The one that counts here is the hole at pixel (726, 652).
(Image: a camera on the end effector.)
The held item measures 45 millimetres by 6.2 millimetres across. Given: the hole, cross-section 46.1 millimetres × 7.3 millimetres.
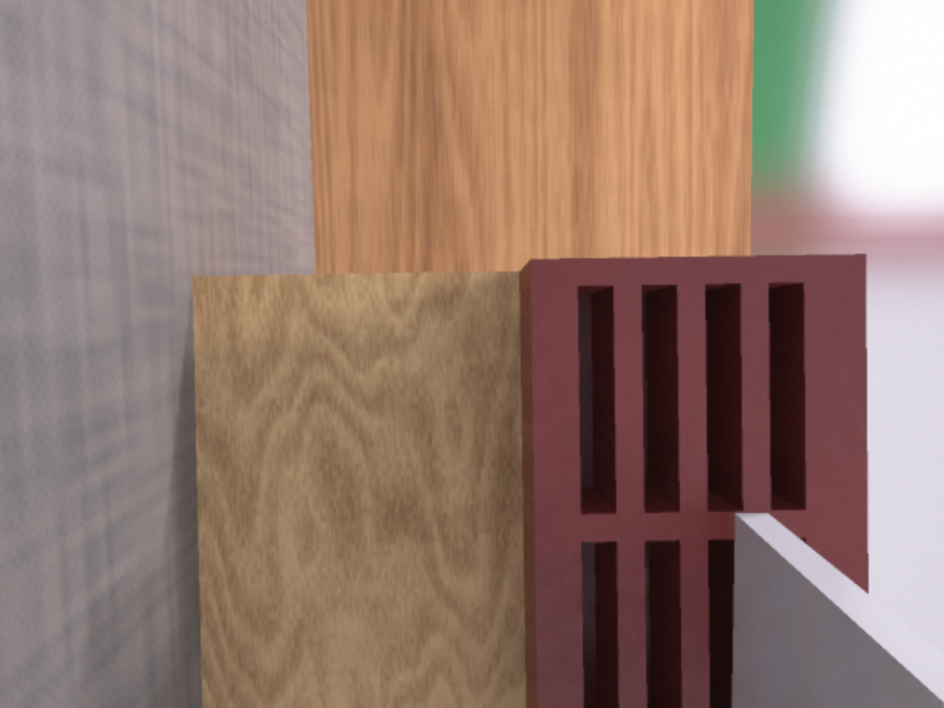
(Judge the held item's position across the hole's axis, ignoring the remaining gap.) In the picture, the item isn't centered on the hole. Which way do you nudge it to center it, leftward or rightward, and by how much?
Leftward, 2 mm
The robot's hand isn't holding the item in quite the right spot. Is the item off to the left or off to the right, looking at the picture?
It's off to the right.
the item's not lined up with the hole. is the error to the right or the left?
to the right
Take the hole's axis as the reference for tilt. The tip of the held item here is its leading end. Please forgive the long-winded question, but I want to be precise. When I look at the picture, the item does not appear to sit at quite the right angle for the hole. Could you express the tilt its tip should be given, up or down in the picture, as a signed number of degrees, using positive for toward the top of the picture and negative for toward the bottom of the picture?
-5°
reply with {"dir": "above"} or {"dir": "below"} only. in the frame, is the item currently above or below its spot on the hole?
{"dir": "above"}
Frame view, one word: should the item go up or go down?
down
